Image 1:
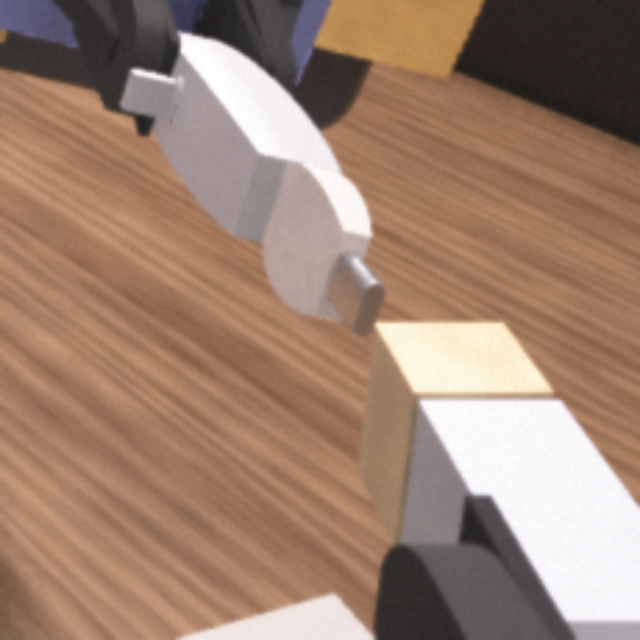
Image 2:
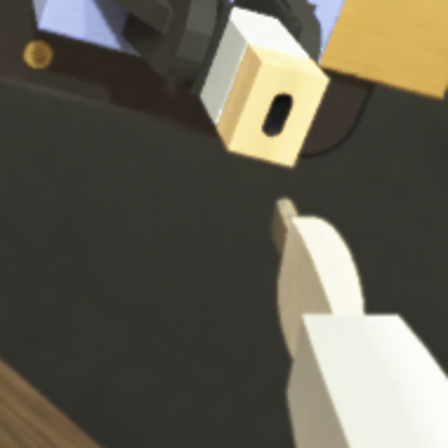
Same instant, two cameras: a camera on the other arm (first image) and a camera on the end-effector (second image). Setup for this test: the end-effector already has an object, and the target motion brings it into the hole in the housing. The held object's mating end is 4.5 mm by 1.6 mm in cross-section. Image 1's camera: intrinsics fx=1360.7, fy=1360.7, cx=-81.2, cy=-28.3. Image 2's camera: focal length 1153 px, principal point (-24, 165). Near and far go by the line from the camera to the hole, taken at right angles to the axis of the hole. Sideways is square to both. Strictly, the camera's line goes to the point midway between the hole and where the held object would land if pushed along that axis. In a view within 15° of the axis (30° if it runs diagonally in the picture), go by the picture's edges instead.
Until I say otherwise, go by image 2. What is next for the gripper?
Swing the object's rear end 3.4° right and 5.0° closer to the camera, pivoting on its tip. Roll it 14.4° clockwise, as seen from its rear end. Move the object 5 mm right and 1 mm closer to the camera. Then guide it straight in.
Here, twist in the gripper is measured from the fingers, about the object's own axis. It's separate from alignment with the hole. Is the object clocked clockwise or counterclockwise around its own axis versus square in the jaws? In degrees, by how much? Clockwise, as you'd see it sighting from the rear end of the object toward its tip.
0.0°
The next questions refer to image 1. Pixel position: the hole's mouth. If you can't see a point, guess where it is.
(428, 398)
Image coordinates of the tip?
(369, 310)
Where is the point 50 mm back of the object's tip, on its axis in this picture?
(209, 104)
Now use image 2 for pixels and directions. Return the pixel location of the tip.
(281, 218)
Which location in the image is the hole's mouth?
(277, 115)
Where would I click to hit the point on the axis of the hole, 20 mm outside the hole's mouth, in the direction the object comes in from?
(329, 192)
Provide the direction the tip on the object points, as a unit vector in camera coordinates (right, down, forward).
[0.00, -0.49, 0.87]
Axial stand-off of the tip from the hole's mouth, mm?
17 mm
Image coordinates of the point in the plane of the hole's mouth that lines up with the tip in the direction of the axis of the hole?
(242, 148)
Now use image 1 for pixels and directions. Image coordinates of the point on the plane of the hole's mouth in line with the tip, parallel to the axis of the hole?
(457, 464)
